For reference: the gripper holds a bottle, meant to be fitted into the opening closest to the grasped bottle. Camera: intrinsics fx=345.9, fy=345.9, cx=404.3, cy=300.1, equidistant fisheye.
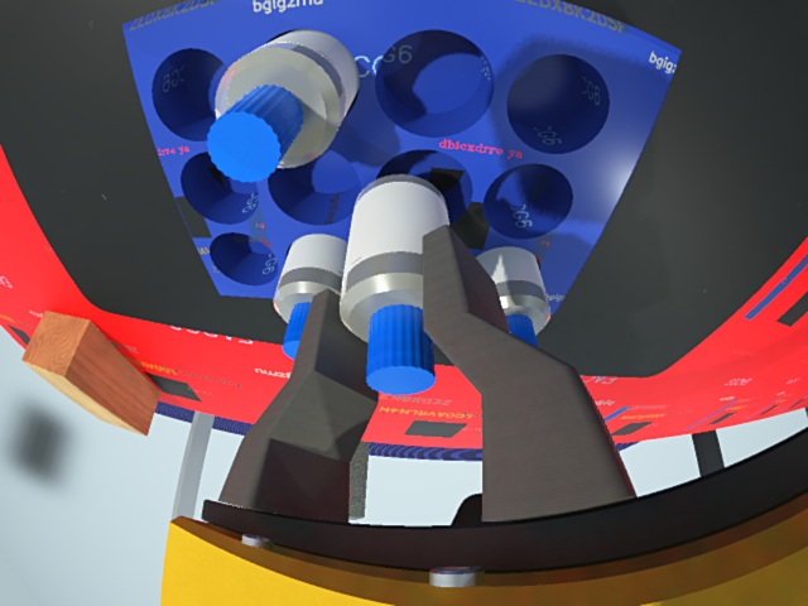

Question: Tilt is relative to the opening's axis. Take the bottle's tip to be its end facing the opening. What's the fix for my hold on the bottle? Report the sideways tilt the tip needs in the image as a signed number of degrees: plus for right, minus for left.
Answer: 2.4°
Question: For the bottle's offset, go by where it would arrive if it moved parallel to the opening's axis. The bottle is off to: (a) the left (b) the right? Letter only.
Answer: a
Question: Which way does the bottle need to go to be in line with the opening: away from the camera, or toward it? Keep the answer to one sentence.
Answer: It needs to go toward the camera.
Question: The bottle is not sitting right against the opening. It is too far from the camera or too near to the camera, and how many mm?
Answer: Too far from the camera, by 4.4 mm.
